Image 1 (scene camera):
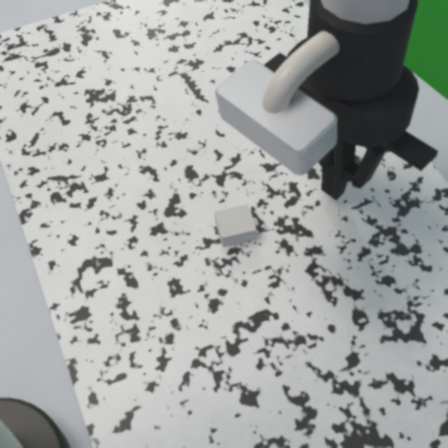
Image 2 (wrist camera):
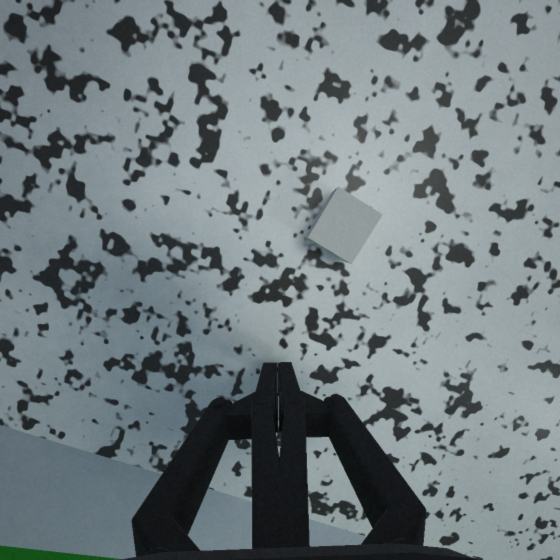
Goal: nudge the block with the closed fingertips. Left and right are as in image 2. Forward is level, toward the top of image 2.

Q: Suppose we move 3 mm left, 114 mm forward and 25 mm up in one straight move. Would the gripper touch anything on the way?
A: No

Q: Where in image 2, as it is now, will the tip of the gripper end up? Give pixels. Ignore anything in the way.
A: (268, 86)
